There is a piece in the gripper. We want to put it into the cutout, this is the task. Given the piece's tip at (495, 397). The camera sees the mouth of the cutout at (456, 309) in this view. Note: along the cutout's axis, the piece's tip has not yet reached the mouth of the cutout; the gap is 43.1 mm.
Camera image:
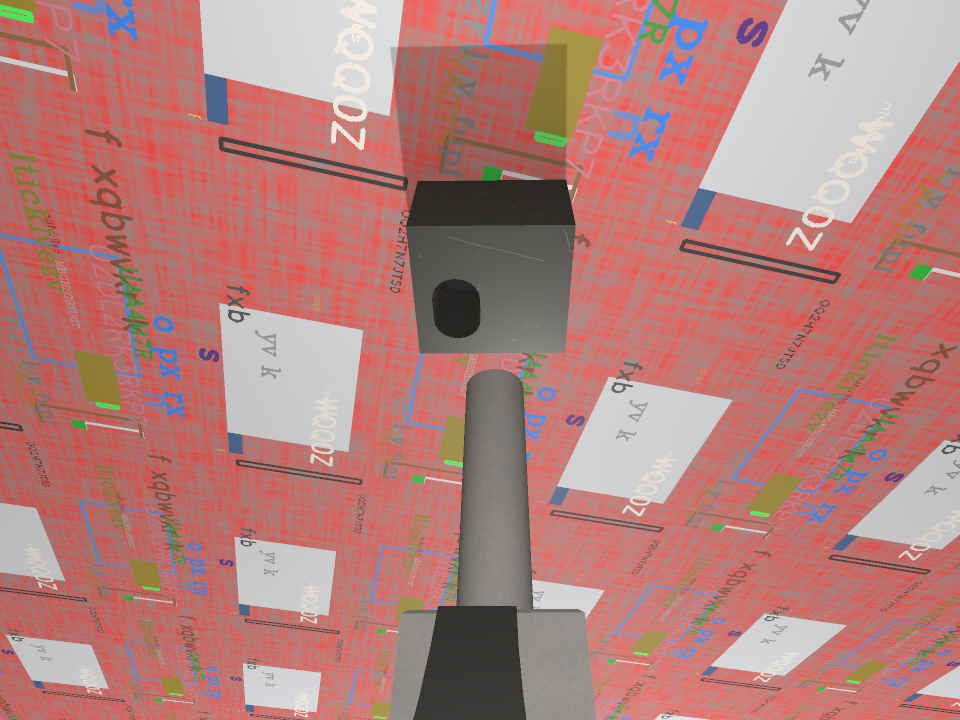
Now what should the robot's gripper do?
Tilt the piece's tail end 5° closer to the camera, pivoting on its tip. Shift the piece 12.2 mm left and 3.3 mm farther from the camera. Then push it straight in.
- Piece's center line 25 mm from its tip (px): (495, 480)
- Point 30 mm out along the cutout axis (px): (450, 371)
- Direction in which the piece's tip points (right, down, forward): [0.02, -0.70, 0.71]
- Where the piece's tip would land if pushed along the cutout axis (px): (496, 303)
